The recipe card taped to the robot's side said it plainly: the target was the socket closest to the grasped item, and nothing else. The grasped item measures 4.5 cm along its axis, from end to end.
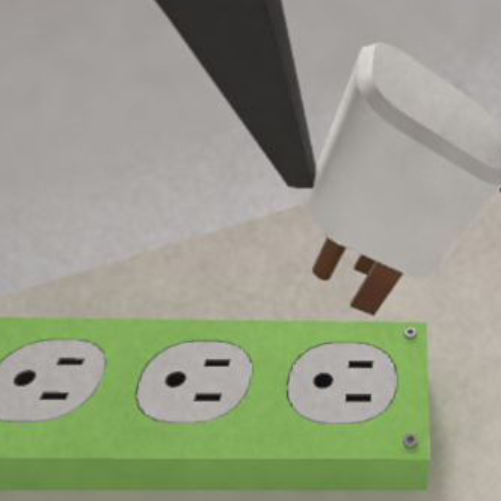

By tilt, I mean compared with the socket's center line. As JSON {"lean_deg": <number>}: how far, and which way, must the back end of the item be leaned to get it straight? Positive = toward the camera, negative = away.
{"lean_deg": -8}

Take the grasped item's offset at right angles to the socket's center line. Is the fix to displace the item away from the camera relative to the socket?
No

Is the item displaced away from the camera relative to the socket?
Yes

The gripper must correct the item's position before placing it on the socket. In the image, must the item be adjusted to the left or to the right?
To the left

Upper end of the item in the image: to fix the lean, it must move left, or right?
left

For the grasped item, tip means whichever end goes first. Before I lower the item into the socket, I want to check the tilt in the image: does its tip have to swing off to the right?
Yes

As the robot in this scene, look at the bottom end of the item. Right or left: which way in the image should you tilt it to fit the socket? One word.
right
